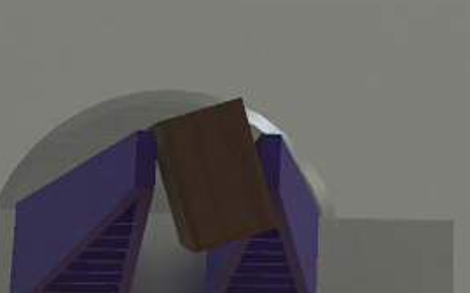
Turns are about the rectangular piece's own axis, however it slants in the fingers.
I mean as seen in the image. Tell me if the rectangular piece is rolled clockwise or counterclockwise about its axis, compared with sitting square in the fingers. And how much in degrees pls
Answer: Counterclockwise, 19°
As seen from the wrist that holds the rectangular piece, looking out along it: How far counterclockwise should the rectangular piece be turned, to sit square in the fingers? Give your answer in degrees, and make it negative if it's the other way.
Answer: 19
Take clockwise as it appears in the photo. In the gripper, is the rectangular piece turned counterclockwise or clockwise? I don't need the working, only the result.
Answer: Counterclockwise
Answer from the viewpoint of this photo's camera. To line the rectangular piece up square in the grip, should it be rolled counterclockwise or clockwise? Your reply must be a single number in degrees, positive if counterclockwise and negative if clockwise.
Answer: -19
